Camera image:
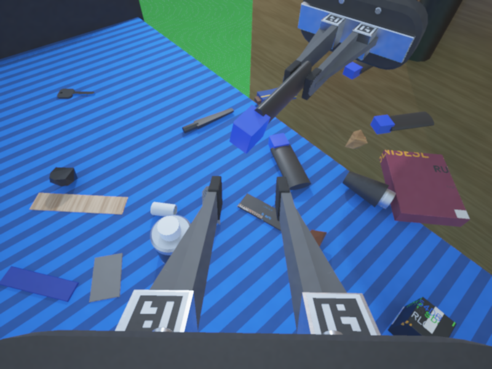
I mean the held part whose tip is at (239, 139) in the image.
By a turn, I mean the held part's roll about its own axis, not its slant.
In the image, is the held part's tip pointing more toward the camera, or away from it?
toward
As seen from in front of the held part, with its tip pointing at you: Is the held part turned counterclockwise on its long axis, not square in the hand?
no
